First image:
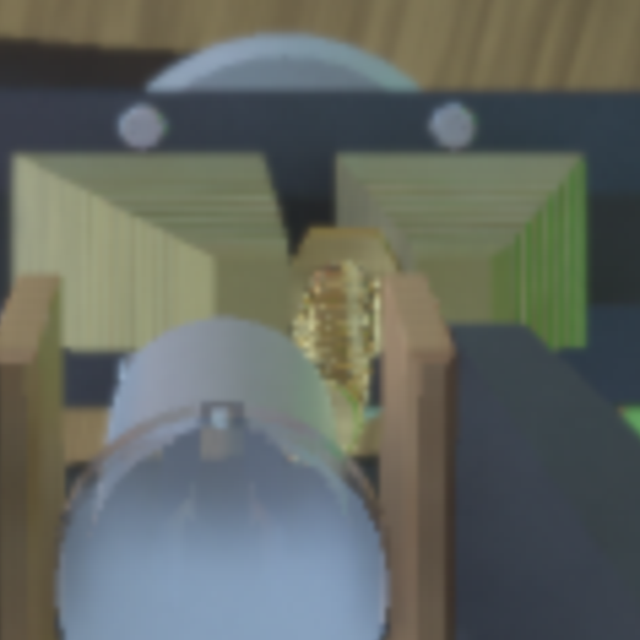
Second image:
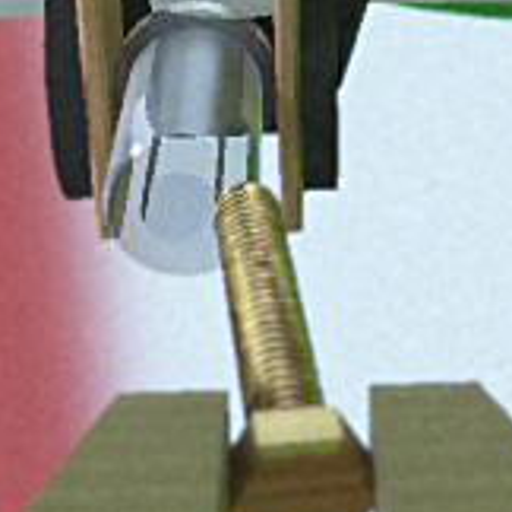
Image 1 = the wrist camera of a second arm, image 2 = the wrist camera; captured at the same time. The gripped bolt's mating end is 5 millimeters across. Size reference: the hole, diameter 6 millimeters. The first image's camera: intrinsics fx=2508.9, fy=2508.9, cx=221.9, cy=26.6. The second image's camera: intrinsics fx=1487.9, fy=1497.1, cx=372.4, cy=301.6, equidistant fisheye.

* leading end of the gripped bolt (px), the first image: (314, 423)
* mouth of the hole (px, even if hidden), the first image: (222, 425)
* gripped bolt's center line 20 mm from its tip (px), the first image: (334, 336)
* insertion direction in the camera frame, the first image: [0.00, 0.11, -0.99]
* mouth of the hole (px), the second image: (180, 209)
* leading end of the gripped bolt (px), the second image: (246, 209)
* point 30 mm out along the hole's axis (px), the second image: (154, 449)
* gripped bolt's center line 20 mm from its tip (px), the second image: (274, 354)
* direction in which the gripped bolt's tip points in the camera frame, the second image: [-0.16, -0.50, 0.85]
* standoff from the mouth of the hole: 0.4 mm
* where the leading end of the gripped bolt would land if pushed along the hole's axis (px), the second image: (246, 207)
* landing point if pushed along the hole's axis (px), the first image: (314, 425)
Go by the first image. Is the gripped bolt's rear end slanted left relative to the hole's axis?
no
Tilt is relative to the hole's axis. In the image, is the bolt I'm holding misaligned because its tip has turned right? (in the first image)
No
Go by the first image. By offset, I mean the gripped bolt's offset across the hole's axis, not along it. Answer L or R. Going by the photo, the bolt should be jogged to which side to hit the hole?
L
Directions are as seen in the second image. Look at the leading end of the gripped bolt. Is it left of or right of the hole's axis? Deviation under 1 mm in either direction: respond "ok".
right
